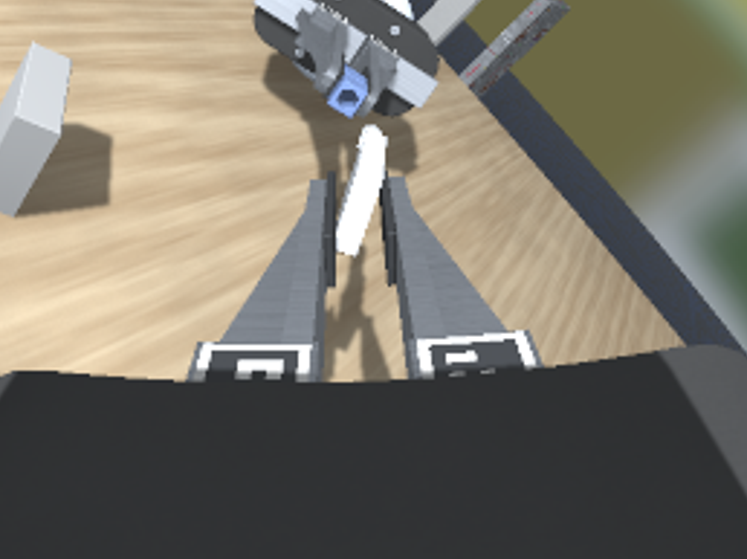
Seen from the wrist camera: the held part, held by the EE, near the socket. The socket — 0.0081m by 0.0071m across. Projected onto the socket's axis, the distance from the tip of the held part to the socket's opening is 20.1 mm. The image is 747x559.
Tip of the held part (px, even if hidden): [370, 134]
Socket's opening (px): [347, 99]
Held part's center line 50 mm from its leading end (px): [362, 182]
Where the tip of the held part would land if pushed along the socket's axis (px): [369, 115]
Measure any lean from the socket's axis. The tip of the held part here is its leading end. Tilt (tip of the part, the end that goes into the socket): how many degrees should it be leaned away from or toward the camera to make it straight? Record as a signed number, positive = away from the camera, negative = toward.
-6°
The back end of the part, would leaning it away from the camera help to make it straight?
Yes
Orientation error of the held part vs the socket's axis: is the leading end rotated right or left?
Right
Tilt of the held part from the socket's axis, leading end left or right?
Right
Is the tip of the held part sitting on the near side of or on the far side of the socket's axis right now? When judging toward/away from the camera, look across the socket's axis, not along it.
Far side
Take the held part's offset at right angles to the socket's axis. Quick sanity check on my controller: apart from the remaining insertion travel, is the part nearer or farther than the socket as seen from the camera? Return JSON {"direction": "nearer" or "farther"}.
{"direction": "farther"}
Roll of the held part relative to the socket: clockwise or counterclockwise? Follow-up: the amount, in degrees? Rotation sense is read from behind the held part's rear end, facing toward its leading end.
Hard to tell from this view: somewhere between 15 degrees clockwise and 20 degrees counterclockwise. A closer look or another angle would help.
